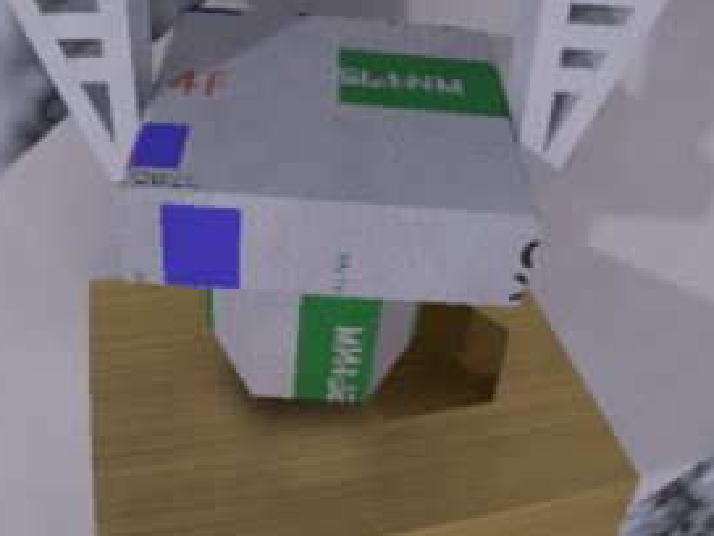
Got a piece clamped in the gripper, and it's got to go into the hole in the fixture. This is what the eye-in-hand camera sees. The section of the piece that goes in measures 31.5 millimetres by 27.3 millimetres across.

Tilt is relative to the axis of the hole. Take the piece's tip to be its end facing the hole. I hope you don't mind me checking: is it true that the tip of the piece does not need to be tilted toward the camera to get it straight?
No

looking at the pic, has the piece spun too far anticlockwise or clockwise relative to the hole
clockwise

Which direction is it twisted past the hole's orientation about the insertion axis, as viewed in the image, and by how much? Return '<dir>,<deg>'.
clockwise,13

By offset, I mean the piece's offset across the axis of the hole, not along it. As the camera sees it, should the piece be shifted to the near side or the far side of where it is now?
the far side

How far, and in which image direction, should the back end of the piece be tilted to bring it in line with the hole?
4° to the left

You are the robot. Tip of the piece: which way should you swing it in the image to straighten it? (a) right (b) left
a

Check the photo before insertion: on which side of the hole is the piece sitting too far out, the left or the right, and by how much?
The left, 16 mm

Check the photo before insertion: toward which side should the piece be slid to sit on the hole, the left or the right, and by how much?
The right, 16 mm
